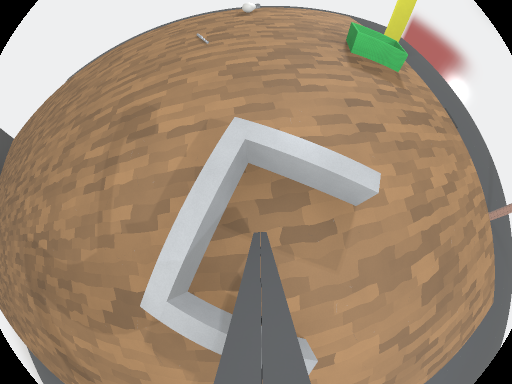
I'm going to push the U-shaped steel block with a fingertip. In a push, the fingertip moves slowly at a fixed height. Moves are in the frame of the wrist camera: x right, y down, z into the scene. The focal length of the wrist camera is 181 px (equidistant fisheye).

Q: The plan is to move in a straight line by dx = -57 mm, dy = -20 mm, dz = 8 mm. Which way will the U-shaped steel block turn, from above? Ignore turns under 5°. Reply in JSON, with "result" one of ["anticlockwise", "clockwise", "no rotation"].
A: {"result": "no rotation"}

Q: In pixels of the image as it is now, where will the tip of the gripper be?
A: [174, 203]

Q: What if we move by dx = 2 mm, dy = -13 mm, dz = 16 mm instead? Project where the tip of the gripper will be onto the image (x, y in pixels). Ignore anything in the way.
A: [262, 215]
